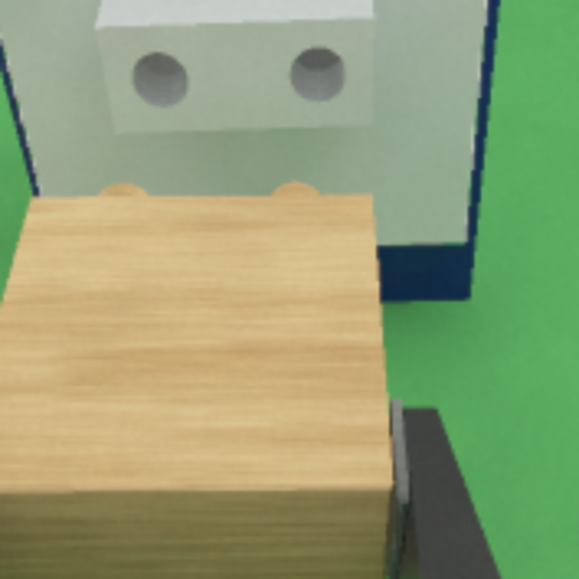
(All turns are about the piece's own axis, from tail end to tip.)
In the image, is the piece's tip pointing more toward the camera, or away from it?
away
